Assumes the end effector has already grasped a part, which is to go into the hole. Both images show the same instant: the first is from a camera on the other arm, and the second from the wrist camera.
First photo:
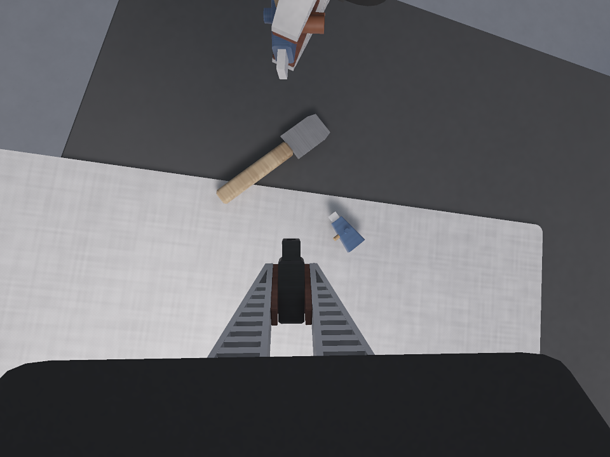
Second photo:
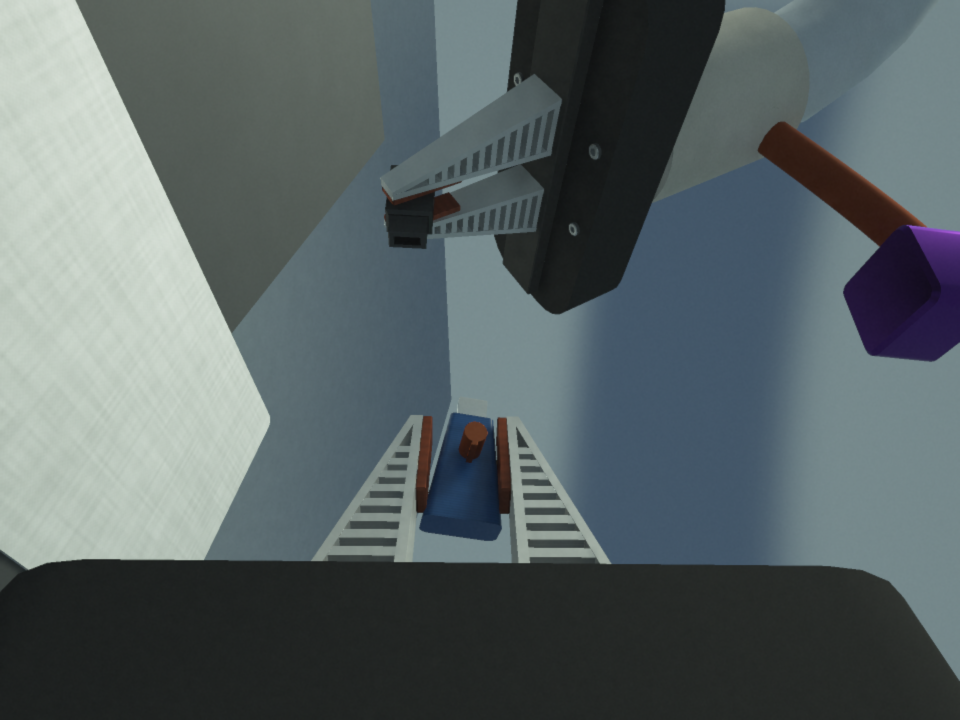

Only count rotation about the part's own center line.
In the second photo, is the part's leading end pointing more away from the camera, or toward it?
away
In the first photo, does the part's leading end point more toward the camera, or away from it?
toward
